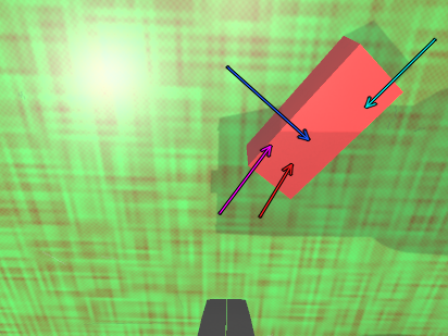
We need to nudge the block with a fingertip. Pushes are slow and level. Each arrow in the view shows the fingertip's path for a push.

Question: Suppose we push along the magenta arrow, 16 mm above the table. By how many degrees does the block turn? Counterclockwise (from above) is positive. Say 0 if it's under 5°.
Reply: -7
